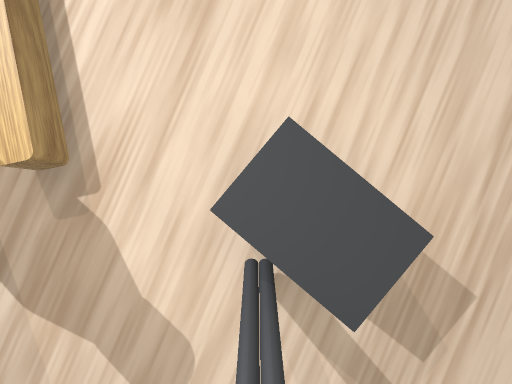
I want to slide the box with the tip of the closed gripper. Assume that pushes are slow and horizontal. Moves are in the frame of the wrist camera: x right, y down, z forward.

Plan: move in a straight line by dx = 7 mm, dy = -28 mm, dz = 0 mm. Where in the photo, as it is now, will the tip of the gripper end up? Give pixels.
(272, 214)

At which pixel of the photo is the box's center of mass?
(306, 216)

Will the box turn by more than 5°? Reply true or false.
true
